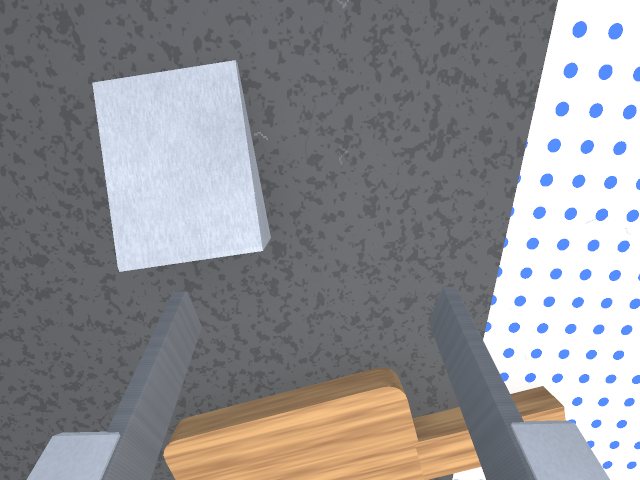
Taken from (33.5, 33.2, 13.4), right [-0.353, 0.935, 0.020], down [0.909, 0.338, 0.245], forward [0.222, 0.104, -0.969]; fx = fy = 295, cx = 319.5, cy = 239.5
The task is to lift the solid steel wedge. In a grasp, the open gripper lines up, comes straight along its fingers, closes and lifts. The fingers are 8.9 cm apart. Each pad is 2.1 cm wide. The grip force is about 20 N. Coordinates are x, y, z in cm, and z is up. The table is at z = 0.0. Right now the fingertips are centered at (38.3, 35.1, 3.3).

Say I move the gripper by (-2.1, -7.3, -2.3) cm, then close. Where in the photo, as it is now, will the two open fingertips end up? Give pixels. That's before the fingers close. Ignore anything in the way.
(55, 181) and (275, 179)

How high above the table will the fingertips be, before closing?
1.0 cm

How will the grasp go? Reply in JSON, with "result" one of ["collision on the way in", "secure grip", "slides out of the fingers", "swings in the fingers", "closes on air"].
{"result": "secure grip"}

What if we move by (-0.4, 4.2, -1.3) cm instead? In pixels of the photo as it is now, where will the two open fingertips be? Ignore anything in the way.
(305, 318) and (513, 314)

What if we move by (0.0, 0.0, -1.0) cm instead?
(204, 297) and (424, 293)

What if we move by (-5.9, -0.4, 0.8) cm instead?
(223, 146) and (518, 143)

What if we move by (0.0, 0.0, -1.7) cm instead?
(211, 289) and (418, 286)
